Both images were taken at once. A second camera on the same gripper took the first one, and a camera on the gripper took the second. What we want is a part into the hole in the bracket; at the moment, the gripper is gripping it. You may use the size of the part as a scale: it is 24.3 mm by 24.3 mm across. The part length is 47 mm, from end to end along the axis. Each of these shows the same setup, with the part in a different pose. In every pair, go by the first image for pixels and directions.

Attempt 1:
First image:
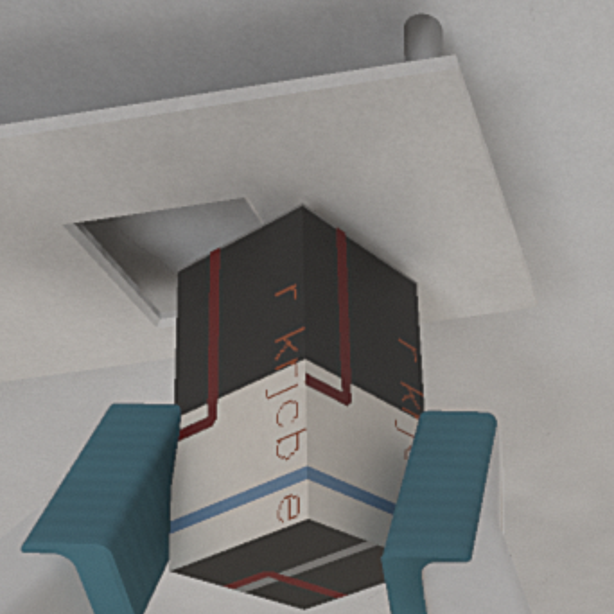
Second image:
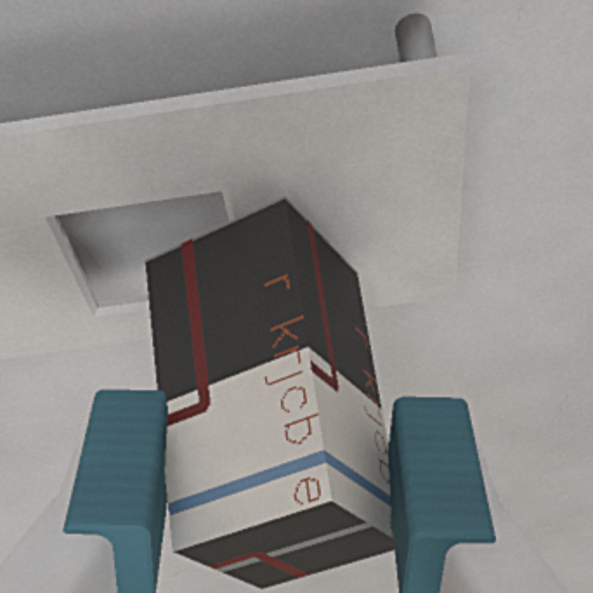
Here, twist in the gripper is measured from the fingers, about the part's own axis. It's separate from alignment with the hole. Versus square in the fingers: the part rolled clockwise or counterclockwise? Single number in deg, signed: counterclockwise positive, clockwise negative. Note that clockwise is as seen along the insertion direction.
30
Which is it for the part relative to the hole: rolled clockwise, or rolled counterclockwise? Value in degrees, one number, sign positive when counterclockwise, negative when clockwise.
23
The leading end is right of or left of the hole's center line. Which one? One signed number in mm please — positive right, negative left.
14.5

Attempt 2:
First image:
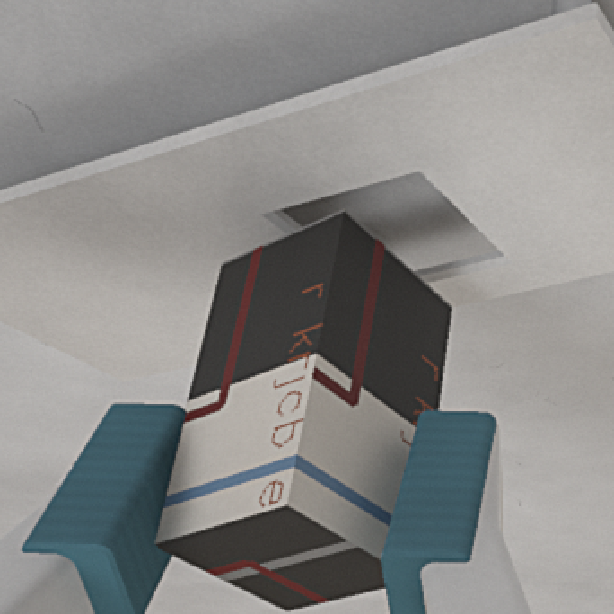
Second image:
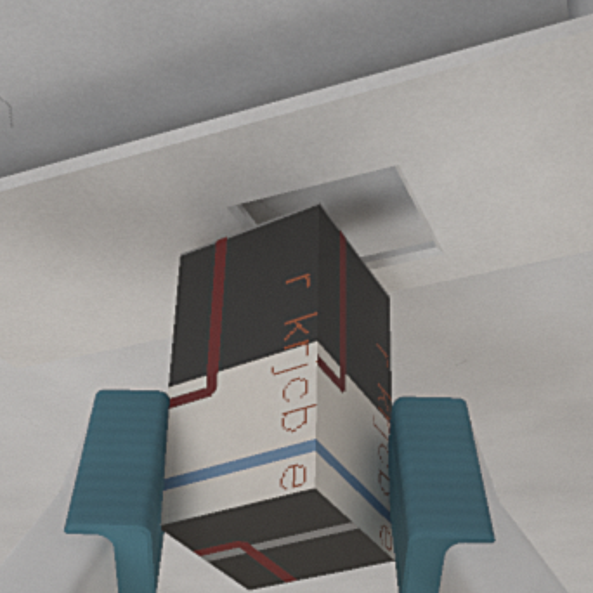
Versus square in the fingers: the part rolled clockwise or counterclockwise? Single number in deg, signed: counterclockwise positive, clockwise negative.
31
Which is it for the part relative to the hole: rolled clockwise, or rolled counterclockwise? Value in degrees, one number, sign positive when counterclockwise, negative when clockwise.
8
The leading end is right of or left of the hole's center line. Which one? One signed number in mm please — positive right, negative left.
-7.4

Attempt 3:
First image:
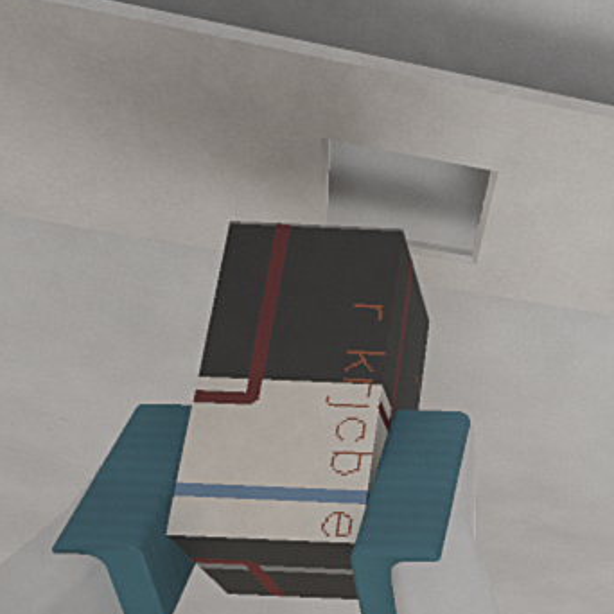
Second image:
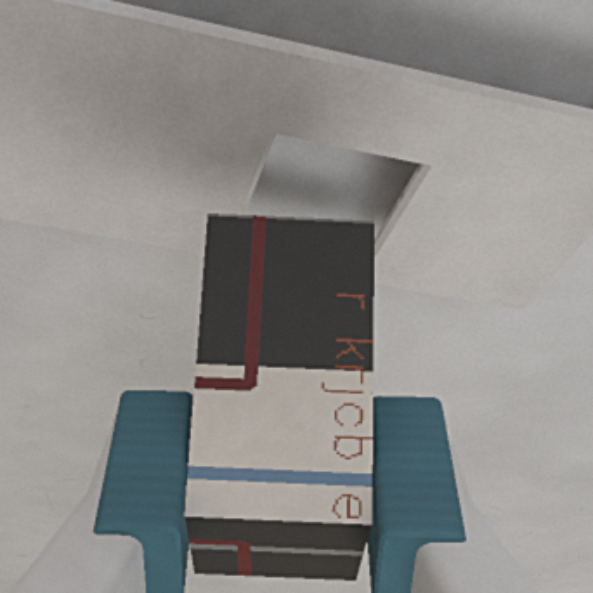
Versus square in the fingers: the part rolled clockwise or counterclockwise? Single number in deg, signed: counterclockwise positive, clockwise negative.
0
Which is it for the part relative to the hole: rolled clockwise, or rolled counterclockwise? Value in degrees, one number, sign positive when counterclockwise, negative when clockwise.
14
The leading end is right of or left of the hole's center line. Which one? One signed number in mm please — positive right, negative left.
-9.0

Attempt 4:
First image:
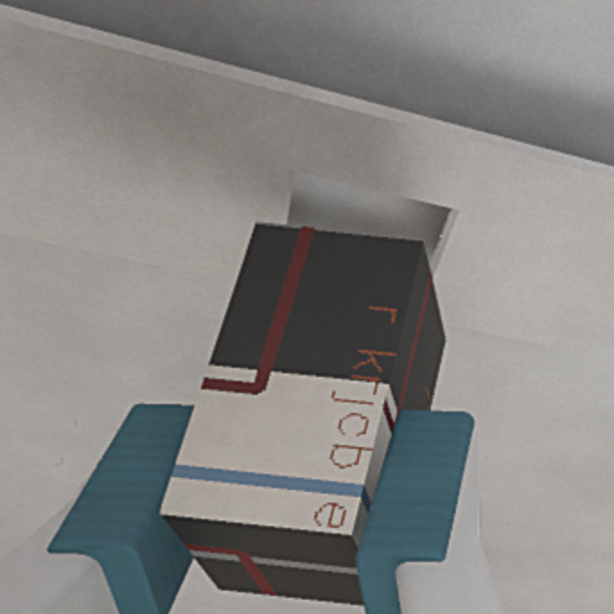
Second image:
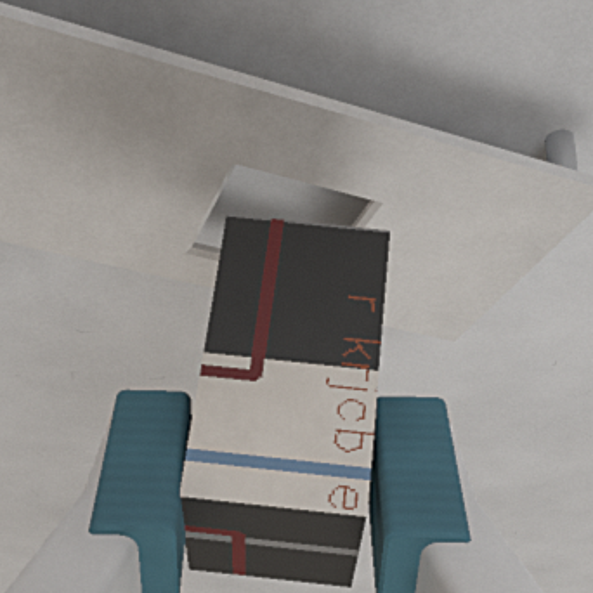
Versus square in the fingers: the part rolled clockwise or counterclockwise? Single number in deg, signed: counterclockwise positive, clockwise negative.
0
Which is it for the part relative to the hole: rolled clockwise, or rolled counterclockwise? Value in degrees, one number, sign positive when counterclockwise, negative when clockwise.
20

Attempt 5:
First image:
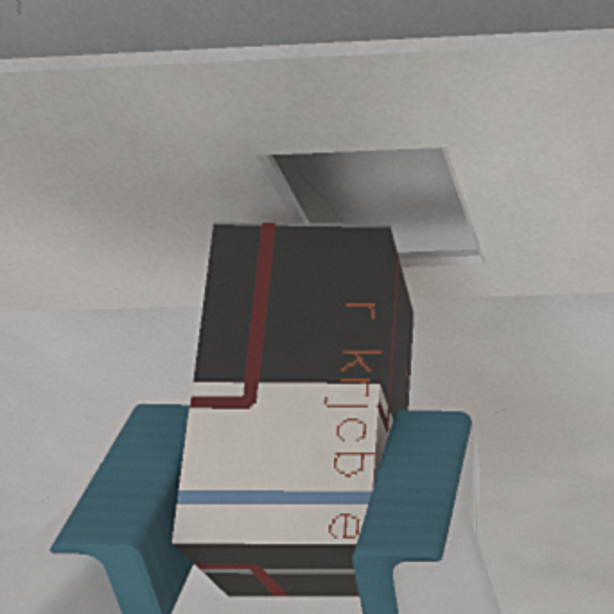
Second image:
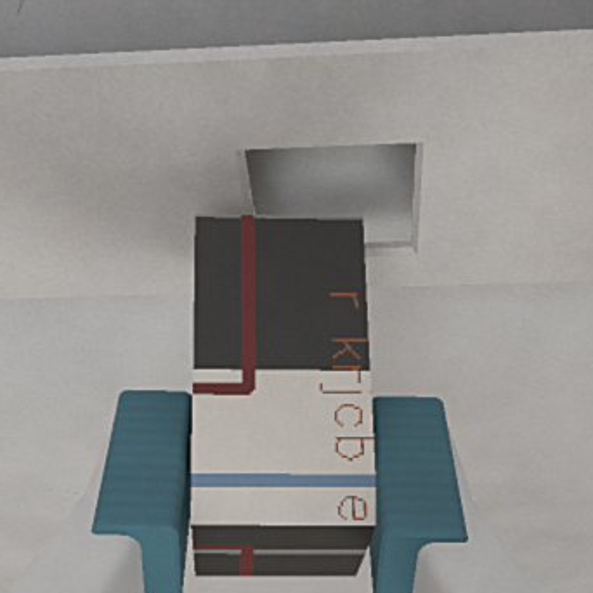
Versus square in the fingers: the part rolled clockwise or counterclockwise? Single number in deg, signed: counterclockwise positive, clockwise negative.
-2
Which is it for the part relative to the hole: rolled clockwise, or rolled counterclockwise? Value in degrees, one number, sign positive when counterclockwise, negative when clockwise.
-7
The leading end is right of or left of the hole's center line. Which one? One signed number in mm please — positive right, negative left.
-7.1
